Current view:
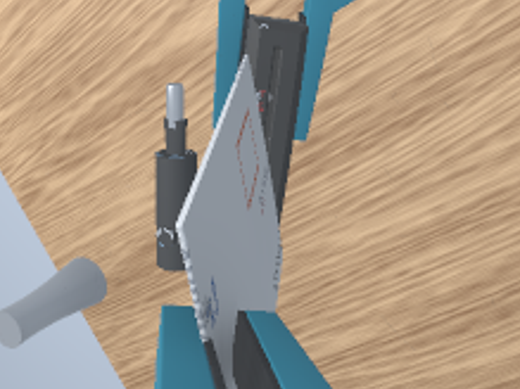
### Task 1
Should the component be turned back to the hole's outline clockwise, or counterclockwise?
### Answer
clockwise

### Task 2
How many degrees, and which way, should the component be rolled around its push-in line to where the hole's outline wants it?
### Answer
18° clockwise.

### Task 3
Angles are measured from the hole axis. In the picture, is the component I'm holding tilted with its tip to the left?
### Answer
No

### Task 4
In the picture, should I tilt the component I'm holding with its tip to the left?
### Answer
Yes

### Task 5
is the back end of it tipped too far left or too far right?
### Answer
left

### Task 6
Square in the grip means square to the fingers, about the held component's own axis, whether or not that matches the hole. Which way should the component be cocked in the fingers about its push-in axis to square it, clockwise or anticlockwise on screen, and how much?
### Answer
clockwise, 18°

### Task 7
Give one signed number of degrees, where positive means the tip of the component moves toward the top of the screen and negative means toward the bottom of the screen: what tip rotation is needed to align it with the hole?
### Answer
-9
